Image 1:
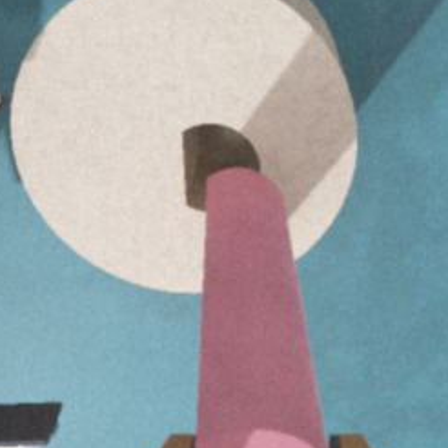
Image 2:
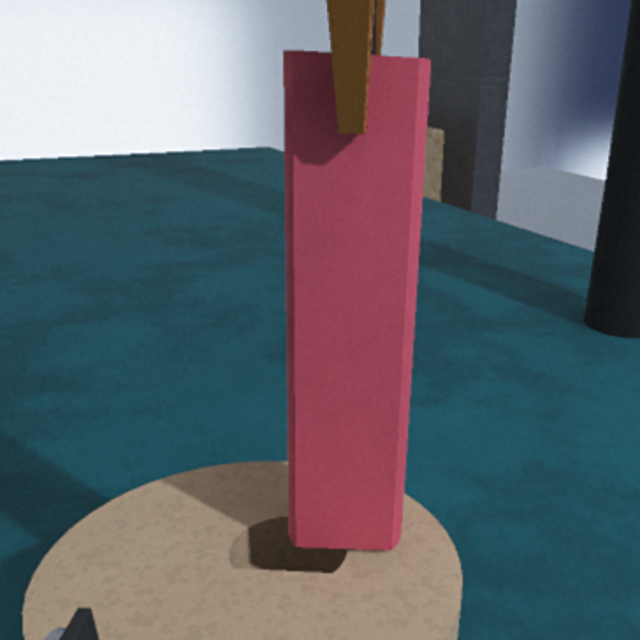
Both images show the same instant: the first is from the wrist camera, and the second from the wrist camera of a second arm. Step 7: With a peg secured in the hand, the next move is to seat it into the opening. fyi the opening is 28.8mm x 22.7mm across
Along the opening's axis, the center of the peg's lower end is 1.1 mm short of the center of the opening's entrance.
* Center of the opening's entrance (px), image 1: (211, 169)
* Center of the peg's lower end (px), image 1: (237, 211)
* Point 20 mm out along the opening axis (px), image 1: (205, 197)
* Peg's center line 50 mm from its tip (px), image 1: (241, 304)
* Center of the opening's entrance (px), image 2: (288, 549)
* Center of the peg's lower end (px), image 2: (345, 530)
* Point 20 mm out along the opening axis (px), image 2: (285, 480)
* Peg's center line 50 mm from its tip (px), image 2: (350, 341)
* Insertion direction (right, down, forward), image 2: [-0.04, 0.87, 0.48]
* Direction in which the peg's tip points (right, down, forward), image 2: [-0.05, 0.90, 0.42]
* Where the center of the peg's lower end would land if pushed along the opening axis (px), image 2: (345, 534)
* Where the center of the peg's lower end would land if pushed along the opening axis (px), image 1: (238, 209)

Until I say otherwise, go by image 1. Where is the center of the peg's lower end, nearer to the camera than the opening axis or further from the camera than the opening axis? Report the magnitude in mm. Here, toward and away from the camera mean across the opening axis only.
Further, 11.8 mm

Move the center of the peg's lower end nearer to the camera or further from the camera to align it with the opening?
Nearer

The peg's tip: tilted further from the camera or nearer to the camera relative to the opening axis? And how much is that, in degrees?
0°

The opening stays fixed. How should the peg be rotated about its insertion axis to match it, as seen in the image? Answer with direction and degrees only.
clockwise 3 degrees

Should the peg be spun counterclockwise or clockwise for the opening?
Clockwise

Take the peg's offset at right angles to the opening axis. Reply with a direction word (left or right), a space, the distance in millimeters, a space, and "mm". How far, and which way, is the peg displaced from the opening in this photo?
right 9.6 mm

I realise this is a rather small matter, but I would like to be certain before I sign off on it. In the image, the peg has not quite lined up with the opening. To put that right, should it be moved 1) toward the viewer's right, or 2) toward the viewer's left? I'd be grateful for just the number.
2

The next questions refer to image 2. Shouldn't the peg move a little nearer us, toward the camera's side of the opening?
Yes

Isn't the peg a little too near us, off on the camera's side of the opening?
No
